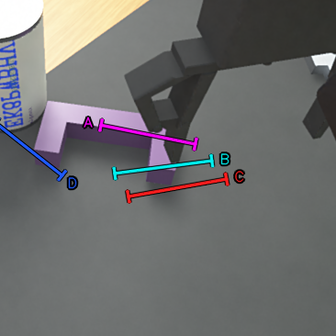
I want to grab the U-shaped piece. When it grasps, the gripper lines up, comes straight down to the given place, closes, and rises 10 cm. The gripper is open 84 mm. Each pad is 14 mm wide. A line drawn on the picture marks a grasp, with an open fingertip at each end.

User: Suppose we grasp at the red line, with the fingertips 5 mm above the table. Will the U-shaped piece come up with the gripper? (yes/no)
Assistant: no
